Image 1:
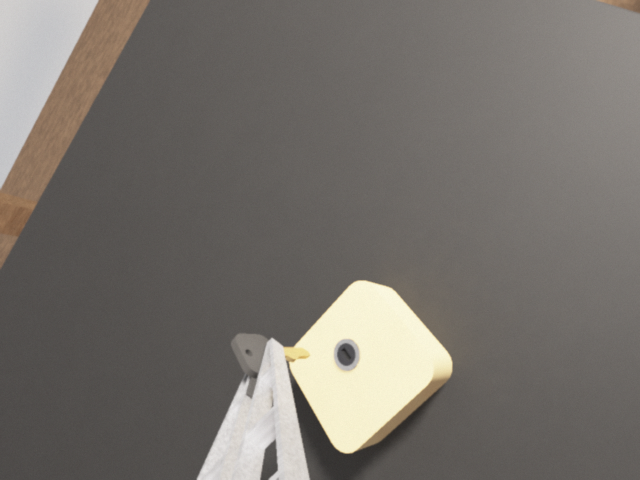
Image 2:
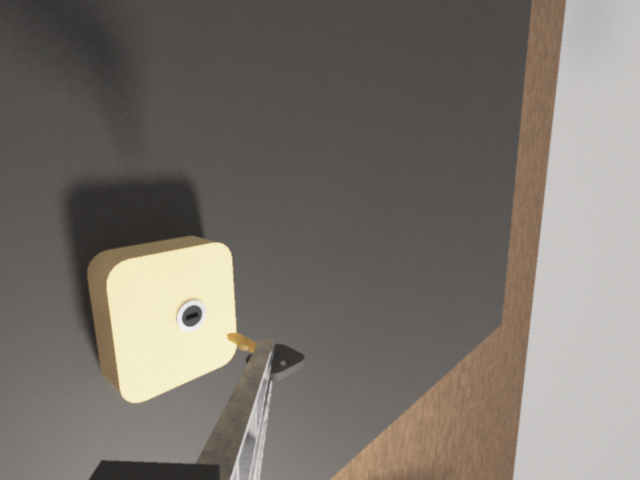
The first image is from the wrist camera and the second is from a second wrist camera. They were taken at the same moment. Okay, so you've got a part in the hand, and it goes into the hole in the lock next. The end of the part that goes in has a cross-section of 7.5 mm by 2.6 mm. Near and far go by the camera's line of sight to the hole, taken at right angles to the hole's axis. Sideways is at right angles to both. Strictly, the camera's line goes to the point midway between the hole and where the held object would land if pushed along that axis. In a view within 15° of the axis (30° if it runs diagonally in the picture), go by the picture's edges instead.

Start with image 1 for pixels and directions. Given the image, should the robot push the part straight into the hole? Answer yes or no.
Yes. It's lined up and straight, so guide it straight in.
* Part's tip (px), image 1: (308, 354)
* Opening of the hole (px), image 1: (346, 354)
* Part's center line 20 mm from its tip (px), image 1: (283, 355)
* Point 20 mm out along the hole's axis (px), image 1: (327, 354)
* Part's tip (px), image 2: (228, 335)
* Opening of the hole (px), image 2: (192, 316)
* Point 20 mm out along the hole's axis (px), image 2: (210, 325)
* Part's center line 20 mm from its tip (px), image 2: (251, 348)
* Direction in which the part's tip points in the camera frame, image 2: [-0.73, -0.15, 0.67]
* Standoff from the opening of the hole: 38 mm
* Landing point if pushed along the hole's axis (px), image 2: (192, 315)
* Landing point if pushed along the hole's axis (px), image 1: (346, 354)
